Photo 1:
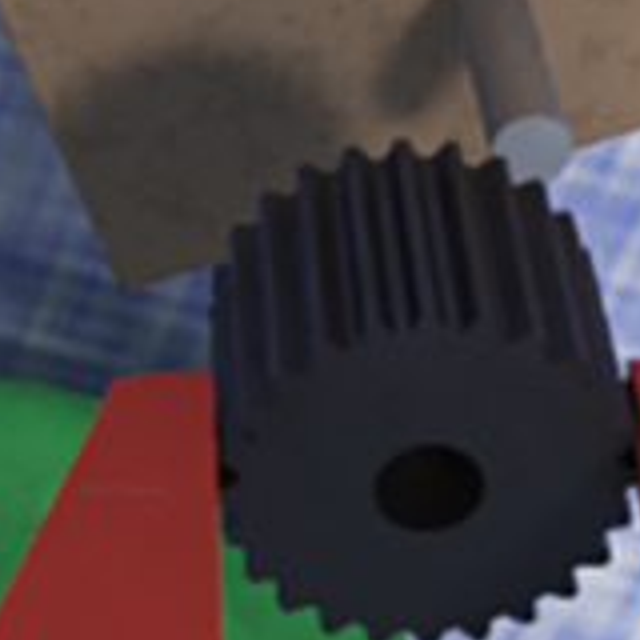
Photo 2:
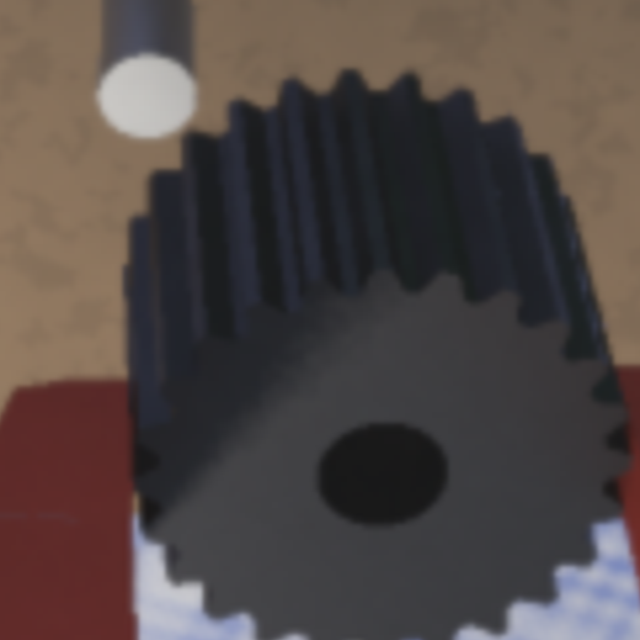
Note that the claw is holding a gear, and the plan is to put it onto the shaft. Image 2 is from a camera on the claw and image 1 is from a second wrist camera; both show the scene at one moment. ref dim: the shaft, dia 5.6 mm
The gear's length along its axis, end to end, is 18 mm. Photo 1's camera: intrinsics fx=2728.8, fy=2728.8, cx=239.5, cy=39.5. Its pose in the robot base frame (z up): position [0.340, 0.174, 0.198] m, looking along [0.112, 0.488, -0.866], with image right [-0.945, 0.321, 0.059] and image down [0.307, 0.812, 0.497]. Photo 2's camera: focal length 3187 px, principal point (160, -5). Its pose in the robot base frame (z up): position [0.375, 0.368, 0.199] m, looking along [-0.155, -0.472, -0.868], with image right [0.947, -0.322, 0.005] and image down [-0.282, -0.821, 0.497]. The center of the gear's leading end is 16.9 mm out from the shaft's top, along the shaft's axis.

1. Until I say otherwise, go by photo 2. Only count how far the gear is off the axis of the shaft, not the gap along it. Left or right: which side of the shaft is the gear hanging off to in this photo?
right

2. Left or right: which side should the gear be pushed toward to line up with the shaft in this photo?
left

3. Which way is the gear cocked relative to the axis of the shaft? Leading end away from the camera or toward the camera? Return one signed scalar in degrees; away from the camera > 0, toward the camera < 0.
0

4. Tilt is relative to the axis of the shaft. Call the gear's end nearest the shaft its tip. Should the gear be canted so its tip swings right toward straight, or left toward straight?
Right

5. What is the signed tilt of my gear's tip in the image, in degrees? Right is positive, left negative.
-2°
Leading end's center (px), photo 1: (402, 302)
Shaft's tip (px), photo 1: (532, 151)
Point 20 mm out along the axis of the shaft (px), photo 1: (581, 324)
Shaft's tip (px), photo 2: (147, 97)
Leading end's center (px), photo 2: (350, 261)
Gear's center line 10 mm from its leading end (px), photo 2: (367, 373)
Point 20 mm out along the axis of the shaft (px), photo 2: (148, 296)
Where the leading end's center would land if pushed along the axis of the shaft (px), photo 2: (333, 95)
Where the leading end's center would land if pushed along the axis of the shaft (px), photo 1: (374, 157)
